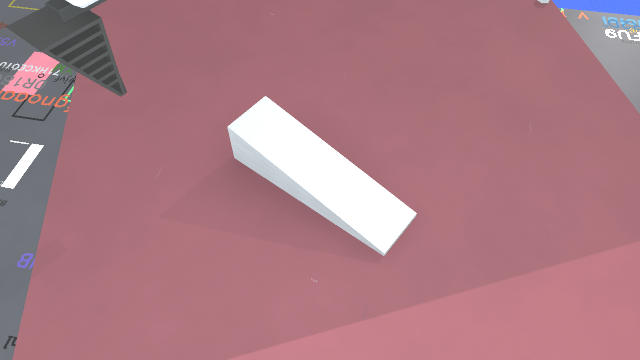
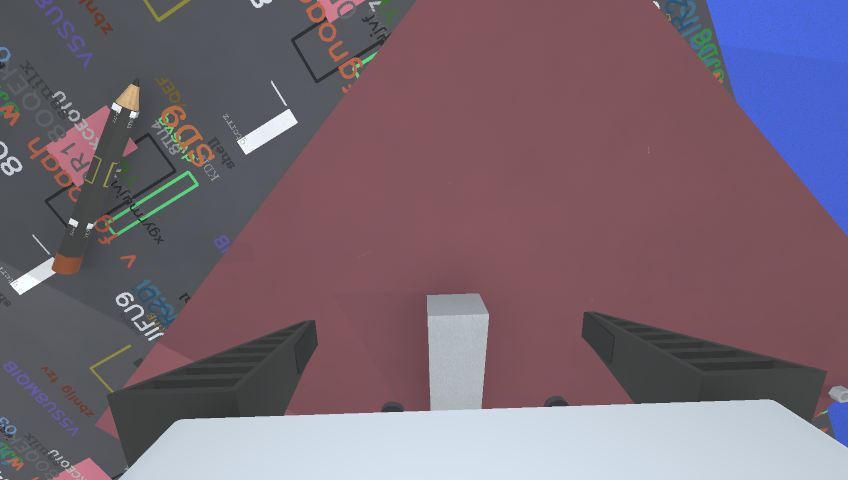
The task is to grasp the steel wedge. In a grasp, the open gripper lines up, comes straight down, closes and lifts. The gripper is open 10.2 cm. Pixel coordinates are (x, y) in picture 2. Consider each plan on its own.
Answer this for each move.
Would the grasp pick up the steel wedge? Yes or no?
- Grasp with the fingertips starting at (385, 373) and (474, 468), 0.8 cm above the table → No
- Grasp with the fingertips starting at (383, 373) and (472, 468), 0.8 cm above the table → No
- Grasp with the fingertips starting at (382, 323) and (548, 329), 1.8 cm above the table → Yes
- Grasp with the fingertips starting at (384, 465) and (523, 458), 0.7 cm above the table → No
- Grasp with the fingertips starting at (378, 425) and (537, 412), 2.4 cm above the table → No
